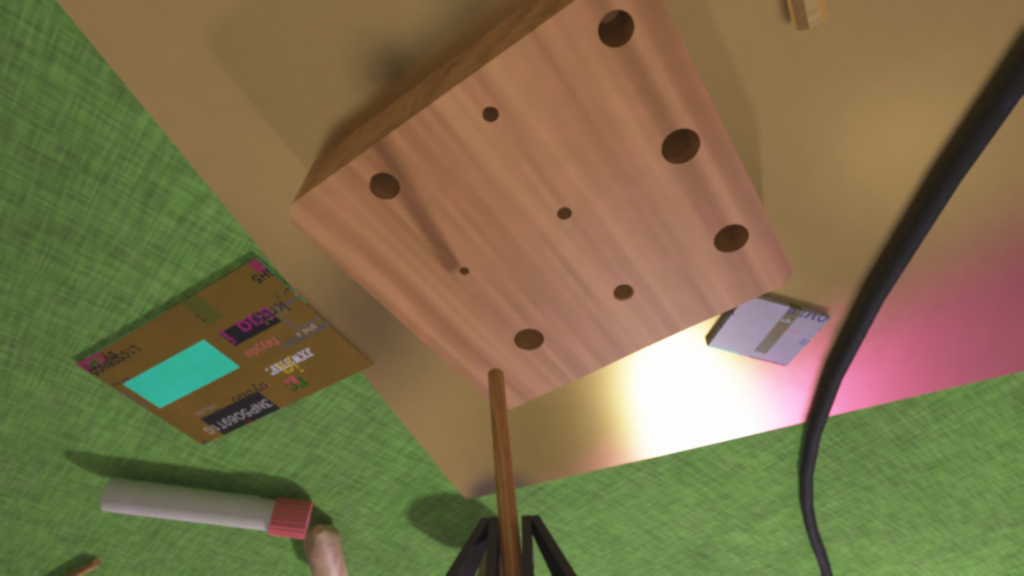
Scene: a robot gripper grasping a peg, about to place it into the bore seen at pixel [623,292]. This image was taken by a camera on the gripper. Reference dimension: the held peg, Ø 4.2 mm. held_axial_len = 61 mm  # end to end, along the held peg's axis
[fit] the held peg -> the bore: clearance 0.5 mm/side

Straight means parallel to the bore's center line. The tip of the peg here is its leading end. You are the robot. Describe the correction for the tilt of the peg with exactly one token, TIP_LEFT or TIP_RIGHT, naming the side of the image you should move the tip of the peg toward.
TIP_RIGHT
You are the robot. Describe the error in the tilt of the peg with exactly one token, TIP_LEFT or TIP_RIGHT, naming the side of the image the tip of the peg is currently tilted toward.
TIP_LEFT
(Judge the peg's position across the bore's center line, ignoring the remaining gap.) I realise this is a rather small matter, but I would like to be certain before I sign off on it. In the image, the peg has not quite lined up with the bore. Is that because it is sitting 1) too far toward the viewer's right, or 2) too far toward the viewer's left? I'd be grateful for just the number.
2
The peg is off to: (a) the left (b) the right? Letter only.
a
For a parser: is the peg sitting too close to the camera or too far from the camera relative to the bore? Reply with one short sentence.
It is too far from the camera.
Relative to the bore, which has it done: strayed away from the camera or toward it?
away
